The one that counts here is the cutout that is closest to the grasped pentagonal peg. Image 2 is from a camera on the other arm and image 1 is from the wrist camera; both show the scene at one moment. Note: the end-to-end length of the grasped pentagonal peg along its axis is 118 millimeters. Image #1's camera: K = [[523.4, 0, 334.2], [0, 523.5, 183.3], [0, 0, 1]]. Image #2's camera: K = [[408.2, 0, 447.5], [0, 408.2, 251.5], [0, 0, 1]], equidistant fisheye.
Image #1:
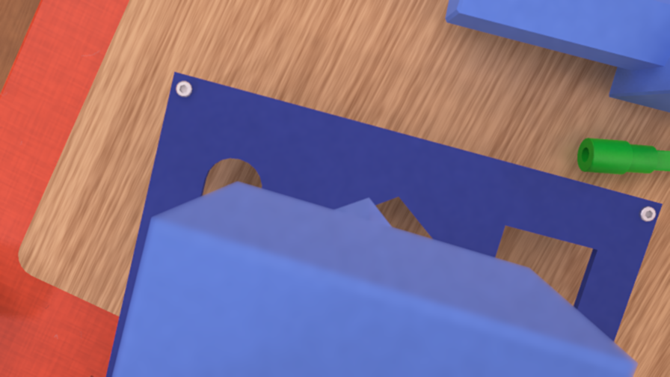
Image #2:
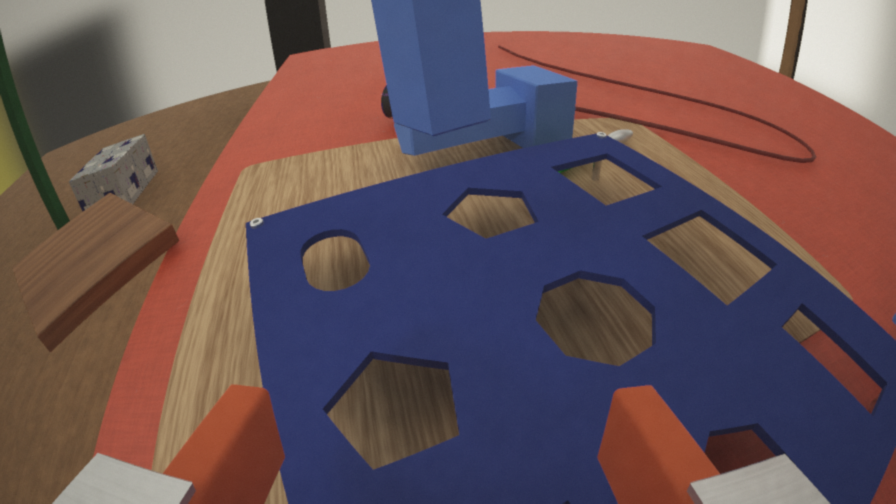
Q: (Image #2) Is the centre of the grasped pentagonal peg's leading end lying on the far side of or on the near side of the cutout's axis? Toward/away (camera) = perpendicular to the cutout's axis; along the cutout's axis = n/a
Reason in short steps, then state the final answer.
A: Image #2: tip at (444, 117), cutout at (491, 209)
Image #1: tip at (353, 248), cutout at (385, 243)
Let g be the gap along the axis, d the offset away from image #2's camera, and s the offset to the right in image #2
s ≈ -16.9 mm
In image #2 it looks 31.8 mm out along the axis: 0.84 g + 0.54 d + 0.03 s = 31.8
In image #1 it looks -10.0 mm across the axis (right is positive): 0.92 d + 0.39 s = -10.0
Solving: g = 40.8 mm, d = -3.7 mm
So: Near side
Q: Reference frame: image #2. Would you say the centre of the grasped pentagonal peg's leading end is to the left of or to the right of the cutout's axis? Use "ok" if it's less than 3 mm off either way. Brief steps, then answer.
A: Tip at (444, 117), cutout at (491, 209)
Gap along the axis ≈ 40.7 mm
Pushed straight in, it lands at (449, 214)
Its miss has a component of 42.3 px left
Scale that way ≈ 2.51 px/mm
Offset = 42.3 / 2.51 = 16.9 mm
So: Left
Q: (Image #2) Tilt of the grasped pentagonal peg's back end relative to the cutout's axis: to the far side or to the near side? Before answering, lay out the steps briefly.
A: If it were straight, the grasped pentagonal peg would be seen about 71° from end-on
It's seen about 69° from end-on
Its back end leans 71 - 69 = 2° to the near side, so its tip points to the far side
So: Near side
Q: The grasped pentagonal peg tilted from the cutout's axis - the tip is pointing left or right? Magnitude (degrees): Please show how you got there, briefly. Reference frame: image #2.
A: Tip at (444, 117)
30 mm back along its center line: (433, 33)
If it were straight, that would be at (440, 32)
The difference has a component of 6.9 px left
At about 3.14 px/mm, that's 6.9 / 3.14 = 2.2 mm
Its back end leans asin(2.2 / 30) = 4° that way, so its tip points right
So: Right, 4°
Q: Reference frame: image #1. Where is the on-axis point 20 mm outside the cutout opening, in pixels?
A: (391, 257)
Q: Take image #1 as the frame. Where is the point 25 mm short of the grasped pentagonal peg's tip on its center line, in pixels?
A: (351, 269)
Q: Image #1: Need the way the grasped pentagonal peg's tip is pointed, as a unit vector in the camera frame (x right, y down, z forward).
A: [0.06, -0.11, 0.99]
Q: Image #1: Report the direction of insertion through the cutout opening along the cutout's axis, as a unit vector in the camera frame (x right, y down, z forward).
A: [-0.02, -0.13, 0.99]
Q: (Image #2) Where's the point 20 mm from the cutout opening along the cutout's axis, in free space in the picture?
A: (492, 164)
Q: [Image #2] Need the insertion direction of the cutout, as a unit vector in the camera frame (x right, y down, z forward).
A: [0.04, 0.78, 0.62]
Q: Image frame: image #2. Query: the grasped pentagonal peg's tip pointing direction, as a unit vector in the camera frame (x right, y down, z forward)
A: [0.12, 0.76, 0.64]
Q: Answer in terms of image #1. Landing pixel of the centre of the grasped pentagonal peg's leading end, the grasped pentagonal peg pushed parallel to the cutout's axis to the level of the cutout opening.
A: (348, 222)
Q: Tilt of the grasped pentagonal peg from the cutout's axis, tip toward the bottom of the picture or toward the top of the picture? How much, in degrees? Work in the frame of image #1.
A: Down, 1°
